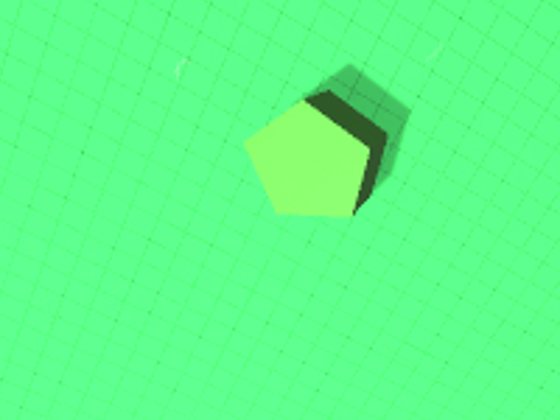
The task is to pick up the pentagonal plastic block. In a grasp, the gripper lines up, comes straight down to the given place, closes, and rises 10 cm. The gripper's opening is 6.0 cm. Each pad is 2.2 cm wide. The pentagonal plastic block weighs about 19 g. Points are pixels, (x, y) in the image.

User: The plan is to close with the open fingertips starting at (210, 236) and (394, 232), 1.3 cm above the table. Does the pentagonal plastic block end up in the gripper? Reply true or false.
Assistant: false
